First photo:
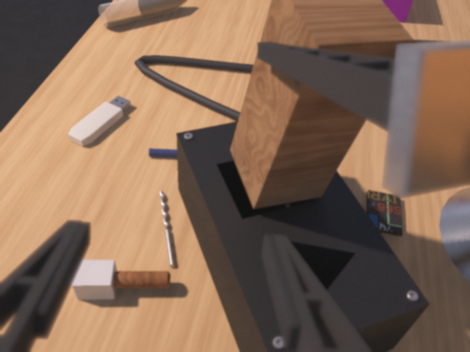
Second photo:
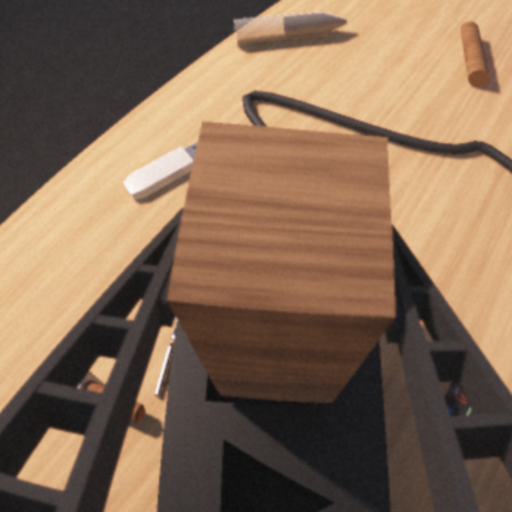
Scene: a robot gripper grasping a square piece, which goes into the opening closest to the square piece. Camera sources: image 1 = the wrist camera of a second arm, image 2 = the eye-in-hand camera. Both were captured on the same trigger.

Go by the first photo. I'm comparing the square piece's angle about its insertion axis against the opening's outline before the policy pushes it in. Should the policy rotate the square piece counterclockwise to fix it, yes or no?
Yes.

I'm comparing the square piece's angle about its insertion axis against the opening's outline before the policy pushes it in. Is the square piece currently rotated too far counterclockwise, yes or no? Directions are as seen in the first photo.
No.

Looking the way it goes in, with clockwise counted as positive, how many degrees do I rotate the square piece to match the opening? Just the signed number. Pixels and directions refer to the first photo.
-2

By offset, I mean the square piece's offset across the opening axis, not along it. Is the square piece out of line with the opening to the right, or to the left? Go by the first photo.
right

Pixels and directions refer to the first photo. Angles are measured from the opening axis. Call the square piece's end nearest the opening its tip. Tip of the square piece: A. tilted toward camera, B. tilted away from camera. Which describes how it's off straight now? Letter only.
B

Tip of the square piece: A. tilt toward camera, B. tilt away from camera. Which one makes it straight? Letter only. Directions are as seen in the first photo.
A

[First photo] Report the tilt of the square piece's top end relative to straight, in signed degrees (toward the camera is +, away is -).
+4°

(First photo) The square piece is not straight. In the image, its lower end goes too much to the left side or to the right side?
left

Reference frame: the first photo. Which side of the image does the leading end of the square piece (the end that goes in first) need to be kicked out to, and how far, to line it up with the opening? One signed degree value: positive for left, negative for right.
-7°

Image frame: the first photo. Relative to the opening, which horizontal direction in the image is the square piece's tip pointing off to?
Left

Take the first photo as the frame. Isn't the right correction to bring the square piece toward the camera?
Yes

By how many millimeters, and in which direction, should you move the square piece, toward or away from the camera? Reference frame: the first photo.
3 mm toward the camera
